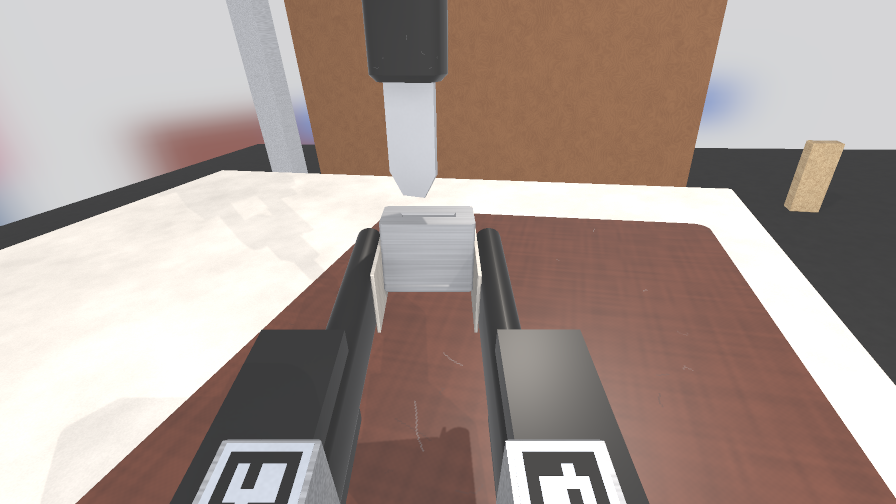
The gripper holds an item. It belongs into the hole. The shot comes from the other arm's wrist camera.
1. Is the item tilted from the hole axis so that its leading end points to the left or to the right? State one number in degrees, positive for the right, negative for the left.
1
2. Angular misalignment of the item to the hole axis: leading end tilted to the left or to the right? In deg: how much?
Right, 1°
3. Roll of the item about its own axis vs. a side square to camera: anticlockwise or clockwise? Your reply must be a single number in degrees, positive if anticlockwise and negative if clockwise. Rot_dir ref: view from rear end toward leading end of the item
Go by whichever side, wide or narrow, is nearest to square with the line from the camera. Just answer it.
-26
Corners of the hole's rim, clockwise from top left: [402, 213], [453, 213], [454, 216], [401, 216]
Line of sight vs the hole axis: 68°
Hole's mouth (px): [427, 214]
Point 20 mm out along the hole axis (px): [426, 154]
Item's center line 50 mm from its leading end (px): [405, 23]
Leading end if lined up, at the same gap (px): [427, 199]
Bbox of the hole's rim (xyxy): [401, 213, 454, 216]
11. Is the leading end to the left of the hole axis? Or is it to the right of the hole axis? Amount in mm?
Left, 4.4 mm
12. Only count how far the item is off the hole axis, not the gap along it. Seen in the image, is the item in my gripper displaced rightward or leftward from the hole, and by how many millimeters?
Leftward, 4.4 mm
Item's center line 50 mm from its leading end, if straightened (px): [408, 23]
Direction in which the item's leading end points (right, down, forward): [0.01, 0.88, 0.47]
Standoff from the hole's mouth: 5.3 mm
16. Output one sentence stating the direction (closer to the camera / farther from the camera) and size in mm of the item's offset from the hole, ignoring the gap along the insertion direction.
The item is 3.6 mm farther from the camera.
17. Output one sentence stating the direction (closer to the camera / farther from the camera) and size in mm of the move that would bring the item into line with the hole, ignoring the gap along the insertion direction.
Move it 3.6 mm closer to the camera.
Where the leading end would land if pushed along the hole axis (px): [414, 211]
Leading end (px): [414, 196]
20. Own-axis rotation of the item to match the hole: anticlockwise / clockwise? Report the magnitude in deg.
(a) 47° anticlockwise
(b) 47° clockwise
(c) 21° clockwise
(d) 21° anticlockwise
d
